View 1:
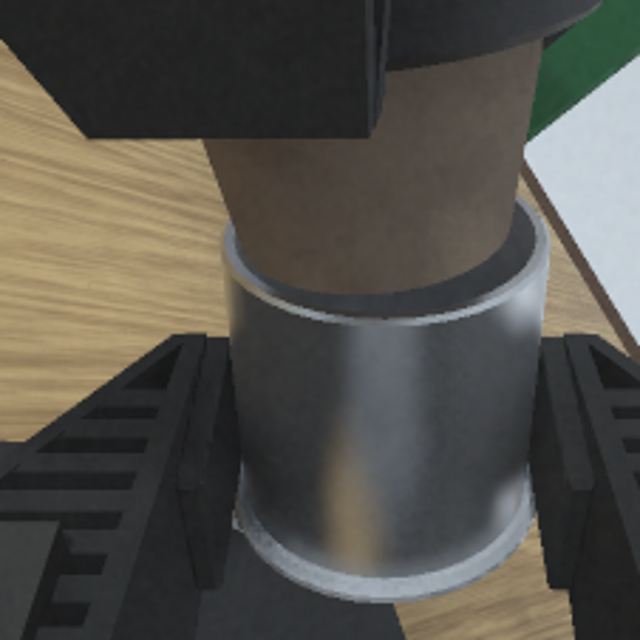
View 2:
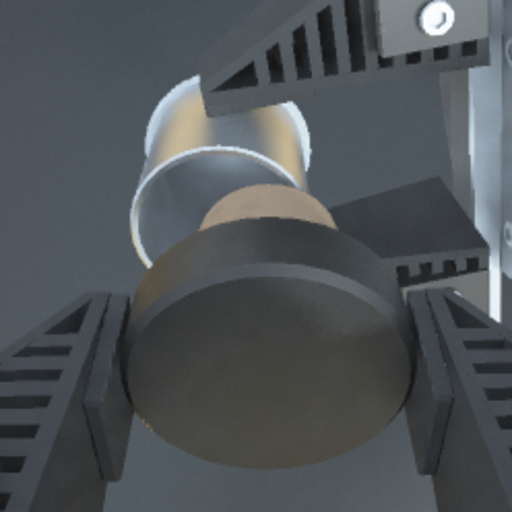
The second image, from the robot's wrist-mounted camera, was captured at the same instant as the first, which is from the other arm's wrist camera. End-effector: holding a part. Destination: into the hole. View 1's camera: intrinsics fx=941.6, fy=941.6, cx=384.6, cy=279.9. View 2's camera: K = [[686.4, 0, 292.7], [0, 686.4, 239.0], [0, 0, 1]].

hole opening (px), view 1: [385, 228]
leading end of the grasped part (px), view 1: [375, 223]
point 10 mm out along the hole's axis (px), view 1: [385, 121]
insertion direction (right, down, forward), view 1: [0.00, 0.85, 0.53]
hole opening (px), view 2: [222, 230]
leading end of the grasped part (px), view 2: [268, 243]
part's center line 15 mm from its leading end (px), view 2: [269, 309]
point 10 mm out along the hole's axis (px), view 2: [219, 266]
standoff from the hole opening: 4.5 mm
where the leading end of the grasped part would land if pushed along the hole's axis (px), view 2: [268, 227]
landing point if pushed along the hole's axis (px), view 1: [375, 272]
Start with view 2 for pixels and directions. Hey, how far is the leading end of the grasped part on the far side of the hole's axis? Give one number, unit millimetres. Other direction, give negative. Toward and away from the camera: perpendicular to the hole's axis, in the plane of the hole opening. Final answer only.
-0.8
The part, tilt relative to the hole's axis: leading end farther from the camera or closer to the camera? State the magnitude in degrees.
4° closer
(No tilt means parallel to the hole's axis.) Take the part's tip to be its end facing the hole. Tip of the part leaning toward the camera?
Yes
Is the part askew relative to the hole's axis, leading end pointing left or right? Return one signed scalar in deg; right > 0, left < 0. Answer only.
0
